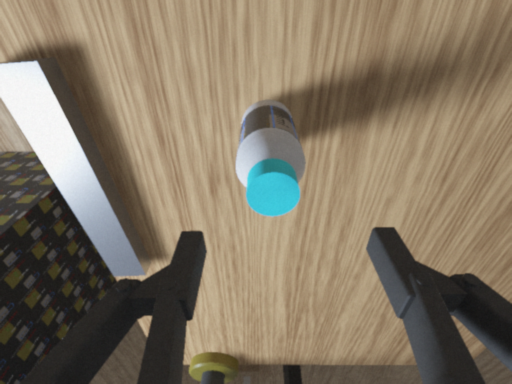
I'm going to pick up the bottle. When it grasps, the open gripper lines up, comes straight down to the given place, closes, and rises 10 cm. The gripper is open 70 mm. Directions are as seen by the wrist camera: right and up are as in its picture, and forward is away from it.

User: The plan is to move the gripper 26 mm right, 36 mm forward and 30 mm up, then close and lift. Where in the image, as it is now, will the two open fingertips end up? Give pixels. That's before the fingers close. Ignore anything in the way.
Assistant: (263, 177) and (386, 174)

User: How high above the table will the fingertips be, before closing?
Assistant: 80 mm

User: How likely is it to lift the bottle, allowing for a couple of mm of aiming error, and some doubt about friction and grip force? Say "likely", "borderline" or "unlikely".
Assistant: unlikely

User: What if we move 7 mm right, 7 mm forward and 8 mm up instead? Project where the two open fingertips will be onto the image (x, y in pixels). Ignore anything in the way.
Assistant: (223, 220) and (375, 217)

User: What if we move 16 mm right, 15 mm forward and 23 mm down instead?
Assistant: (244, 282) and (387, 280)

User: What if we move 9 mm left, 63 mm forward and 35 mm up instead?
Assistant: (210, 171) and (313, 168)

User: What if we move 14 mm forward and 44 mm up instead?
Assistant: (211, 145) and (355, 141)

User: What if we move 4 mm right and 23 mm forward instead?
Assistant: (220, 233) and (355, 230)

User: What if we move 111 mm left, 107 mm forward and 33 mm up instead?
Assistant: (100, 178) and (181, 176)

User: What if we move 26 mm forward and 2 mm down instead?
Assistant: (215, 234) and (346, 232)

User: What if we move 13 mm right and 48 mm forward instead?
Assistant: (242, 226) and (355, 224)
